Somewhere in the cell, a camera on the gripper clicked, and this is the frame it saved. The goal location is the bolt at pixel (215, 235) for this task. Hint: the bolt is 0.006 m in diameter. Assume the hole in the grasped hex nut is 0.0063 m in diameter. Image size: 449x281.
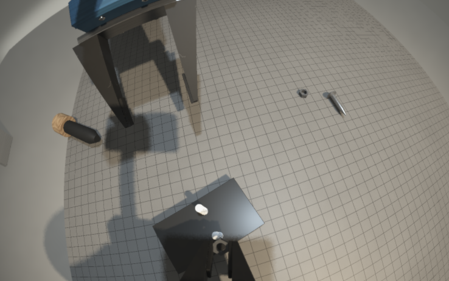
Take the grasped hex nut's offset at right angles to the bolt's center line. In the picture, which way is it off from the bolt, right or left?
right
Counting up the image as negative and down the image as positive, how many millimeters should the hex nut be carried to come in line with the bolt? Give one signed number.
-7.0 mm
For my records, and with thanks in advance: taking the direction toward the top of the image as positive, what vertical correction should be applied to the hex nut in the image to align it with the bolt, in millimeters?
+7.0 mm
